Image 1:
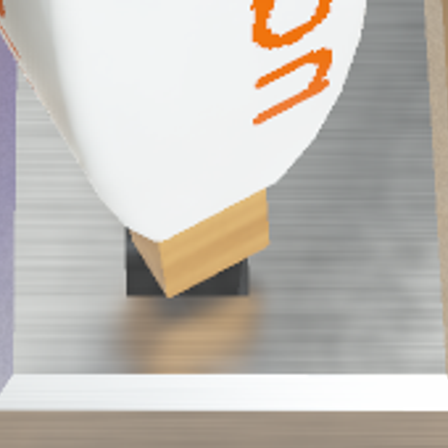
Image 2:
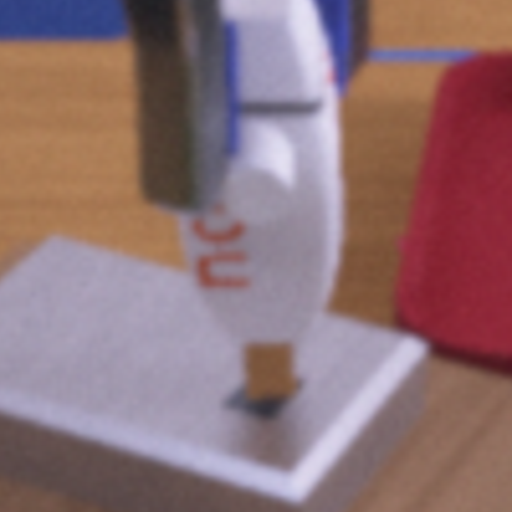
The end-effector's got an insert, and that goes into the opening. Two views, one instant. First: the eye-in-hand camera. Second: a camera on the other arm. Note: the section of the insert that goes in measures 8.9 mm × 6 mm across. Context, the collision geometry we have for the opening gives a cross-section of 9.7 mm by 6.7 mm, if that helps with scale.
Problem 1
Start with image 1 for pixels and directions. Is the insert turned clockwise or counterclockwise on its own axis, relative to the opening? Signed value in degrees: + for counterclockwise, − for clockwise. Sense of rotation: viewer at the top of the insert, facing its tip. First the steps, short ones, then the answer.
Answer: Across its tip, its midline runs from (152, 270) to (249, 220)
Matched to the opening, that would run from (146, 249) to (255, 241)
So it's rolled about 27° counterclockwise
=> 27
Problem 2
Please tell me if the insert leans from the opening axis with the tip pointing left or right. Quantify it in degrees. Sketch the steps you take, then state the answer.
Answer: Tip at (200, 245)
20 mm back along its center line: (178, 63)
If it were straight, that would be at (218, 58)
The difference has a component of 39.0 px left
At about 14.84 px/mm, that's 39.0 / 14.84 = 2.6 mm
Its top leans asin(2.6 / 20) = 7° that way, so its tip points right
=> Right, 7°
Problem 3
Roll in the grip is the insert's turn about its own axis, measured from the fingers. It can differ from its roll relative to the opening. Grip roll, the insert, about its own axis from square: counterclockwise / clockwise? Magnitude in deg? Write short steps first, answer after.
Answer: Across its tip, its midline runs from (152, 270) to (249, 220)
Square in the fingers, that would run from (146, 249) to (255, 241)
So it's rolled about 27° counterclockwise
=> Counterclockwise, 27°
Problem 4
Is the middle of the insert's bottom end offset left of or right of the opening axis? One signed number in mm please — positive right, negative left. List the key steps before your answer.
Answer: Tip at (200, 245), opening at (187, 259)
Gap along the axis ≈ 2.3 mm
Pushed straight in, it lands at (199, 263)
Its miss has a component of 12.5 px right
Scale that way ≈ 12.69 px/mm
Offset = 12.5 / 12.69 = 1.0 mm
=> 1.0
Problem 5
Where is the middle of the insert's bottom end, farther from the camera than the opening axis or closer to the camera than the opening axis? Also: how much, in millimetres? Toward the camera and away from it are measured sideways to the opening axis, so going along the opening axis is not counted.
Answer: Closer, 0.3 mm
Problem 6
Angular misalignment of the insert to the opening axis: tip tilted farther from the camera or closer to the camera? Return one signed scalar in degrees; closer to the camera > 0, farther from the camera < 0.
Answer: -1
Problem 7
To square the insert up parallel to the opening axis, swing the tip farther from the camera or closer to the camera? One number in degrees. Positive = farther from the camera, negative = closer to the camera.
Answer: -1
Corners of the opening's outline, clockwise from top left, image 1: (125, 222), (247, 223), (249, 296), (126, 296)
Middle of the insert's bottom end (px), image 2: (270, 374)
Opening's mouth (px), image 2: (264, 393)
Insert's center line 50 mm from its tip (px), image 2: (250, 10)
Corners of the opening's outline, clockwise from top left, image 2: (257, 366), (306, 381), (271, 420), (221, 405)
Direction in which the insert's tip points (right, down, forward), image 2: [-0.05, 0.67, 0.74]
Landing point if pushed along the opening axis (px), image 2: (270, 390)
